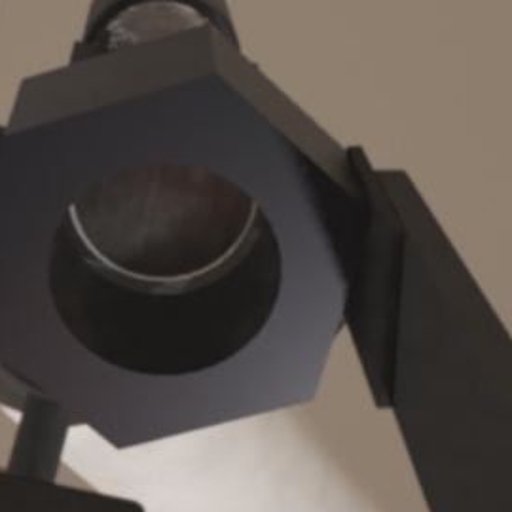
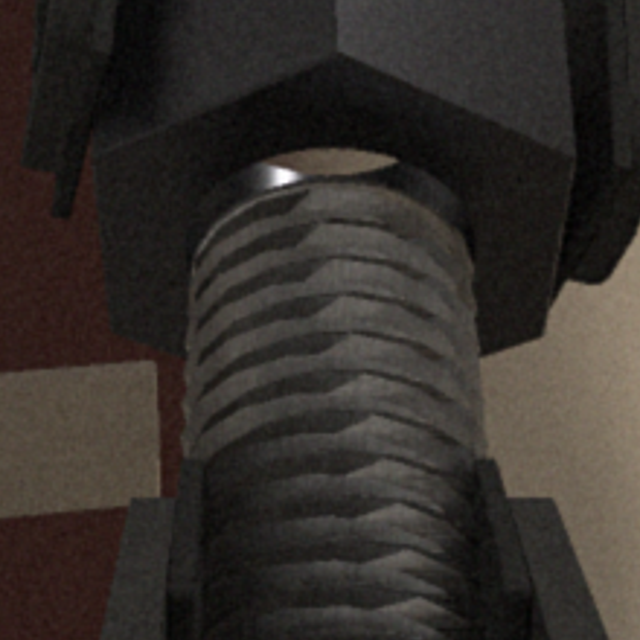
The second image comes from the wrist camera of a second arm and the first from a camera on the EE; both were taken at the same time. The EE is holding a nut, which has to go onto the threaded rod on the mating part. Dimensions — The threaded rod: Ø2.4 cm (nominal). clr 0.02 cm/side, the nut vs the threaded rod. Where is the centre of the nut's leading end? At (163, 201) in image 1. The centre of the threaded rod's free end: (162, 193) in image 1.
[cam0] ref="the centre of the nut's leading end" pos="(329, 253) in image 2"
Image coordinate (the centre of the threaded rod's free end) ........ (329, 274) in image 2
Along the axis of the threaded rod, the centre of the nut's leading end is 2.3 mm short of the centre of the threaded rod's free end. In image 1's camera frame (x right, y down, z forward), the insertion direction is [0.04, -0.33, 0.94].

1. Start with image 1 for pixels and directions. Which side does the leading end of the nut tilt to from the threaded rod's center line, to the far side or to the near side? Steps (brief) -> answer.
If it were straight, the nut would be seen about 18° from end-on
It's seen about 22° from end-on
Its tail end leans 22 - 18 = 4° to the far side, so its leading end points to the near side
=> Near side
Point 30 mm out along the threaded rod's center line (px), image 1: (165, 287)
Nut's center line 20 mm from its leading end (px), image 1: (164, 271)
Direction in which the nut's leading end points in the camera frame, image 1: [0.03, -0.39, 0.92]
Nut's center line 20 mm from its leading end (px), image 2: (329, 82)
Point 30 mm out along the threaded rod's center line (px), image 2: (324, 36)
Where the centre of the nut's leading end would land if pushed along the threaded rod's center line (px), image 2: (330, 272)
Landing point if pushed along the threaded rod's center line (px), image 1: (162, 195)
